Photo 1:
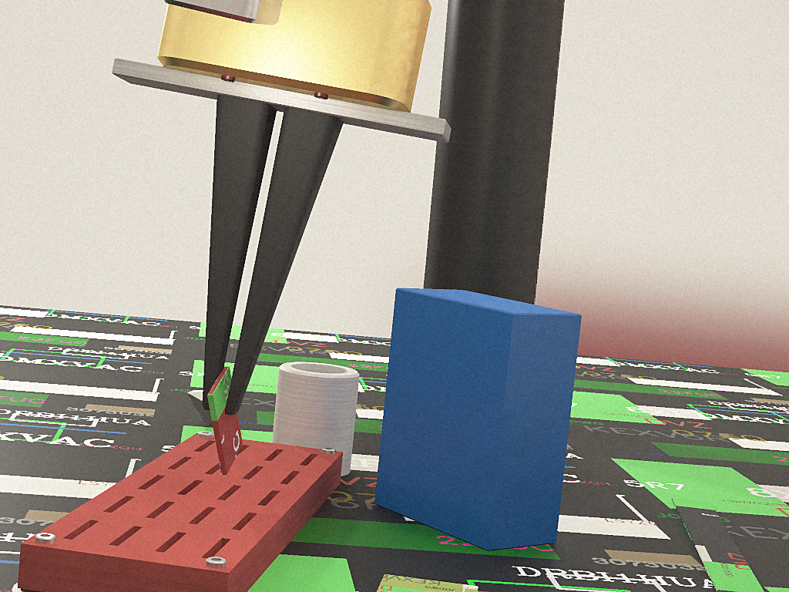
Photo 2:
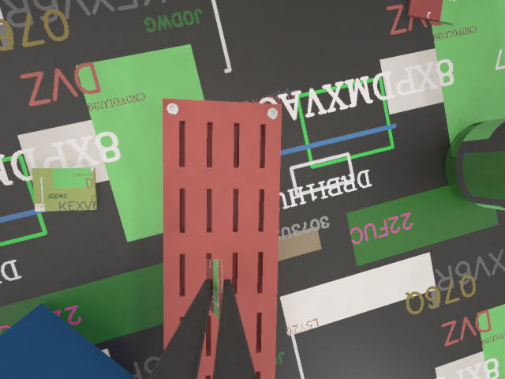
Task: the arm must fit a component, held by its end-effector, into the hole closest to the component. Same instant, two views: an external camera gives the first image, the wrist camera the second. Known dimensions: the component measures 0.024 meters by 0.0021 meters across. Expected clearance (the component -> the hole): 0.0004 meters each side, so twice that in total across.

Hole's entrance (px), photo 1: (229, 492)
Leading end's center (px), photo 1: (232, 459)
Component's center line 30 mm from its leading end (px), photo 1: (219, 385)
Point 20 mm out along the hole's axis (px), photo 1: (234, 439)
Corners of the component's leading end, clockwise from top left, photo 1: (237, 444), (242, 443), (227, 474), (221, 475)
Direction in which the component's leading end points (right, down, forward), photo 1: [0.12, 0.93, 0.36]
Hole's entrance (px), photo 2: (208, 274)
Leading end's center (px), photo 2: (208, 282)
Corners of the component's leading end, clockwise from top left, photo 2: (206, 259), (210, 259), (210, 306), (206, 306)
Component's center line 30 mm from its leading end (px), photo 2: (219, 287)
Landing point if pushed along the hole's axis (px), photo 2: (208, 274)
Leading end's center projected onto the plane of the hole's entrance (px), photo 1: (229, 492)
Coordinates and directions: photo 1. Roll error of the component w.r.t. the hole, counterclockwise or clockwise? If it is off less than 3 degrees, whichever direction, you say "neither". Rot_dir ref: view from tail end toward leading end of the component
neither
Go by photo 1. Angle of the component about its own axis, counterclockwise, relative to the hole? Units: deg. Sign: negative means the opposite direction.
0
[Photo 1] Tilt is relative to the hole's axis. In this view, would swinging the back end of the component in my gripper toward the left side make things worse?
Yes
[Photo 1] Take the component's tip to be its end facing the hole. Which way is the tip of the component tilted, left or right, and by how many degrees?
Right, 14 degrees
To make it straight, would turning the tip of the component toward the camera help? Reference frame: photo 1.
Yes
